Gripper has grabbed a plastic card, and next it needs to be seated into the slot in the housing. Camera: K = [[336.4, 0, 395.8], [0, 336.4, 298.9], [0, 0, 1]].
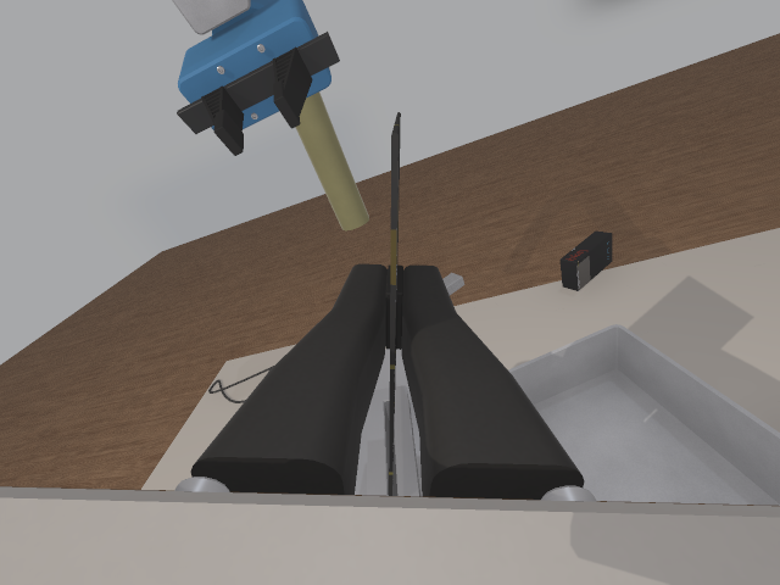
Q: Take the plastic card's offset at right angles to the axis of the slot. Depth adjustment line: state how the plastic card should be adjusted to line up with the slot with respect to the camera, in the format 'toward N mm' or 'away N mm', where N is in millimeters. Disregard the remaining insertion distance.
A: toward 18 mm

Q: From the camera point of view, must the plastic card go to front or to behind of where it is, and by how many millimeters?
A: To front, 18 mm

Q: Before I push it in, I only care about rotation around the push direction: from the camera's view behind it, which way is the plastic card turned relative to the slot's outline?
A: Clockwise

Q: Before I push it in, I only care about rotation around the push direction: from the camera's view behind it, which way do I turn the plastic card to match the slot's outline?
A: Counterclockwise

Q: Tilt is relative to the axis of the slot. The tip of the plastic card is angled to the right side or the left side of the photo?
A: It is angled to the left side.
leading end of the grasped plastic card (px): [393, 416]
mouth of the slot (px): [391, 477]
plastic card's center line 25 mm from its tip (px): [394, 358]
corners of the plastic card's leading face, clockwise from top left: [393, 363], [395, 363], [392, 497], [389, 497]
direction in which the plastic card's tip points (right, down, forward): [-0.02, 0.85, 0.52]
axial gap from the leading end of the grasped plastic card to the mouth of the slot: 2 mm
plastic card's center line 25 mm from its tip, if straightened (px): [379, 360]
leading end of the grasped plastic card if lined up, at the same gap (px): [390, 473]
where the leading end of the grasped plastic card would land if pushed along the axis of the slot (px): [394, 421]
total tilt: 10°
